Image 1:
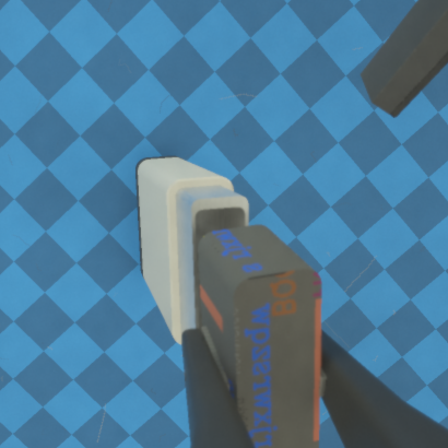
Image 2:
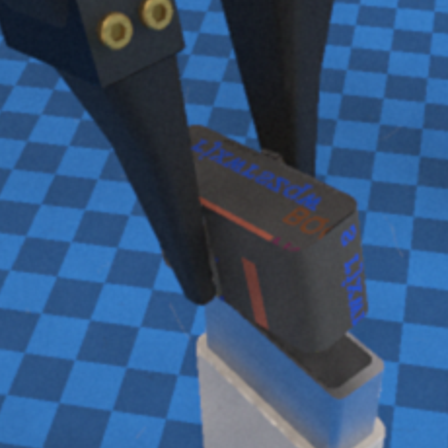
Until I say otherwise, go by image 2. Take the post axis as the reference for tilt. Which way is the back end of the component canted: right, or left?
It's canted left.

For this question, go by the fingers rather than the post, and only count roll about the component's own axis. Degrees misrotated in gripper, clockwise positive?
-3°

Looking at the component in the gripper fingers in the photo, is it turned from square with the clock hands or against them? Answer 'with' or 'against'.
against

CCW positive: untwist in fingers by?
-3°

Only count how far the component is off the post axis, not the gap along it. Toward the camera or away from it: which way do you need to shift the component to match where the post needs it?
Toward

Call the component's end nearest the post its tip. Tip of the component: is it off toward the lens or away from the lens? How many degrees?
Toward the lens, 5°

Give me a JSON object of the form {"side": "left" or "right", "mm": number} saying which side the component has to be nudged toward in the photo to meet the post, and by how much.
{"side": "right", "mm": 6.6}

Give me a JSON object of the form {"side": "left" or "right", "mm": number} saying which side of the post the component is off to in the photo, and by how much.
{"side": "left", "mm": 6.6}

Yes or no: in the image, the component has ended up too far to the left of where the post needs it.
Yes

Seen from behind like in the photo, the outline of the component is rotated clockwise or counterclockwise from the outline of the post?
counterclockwise
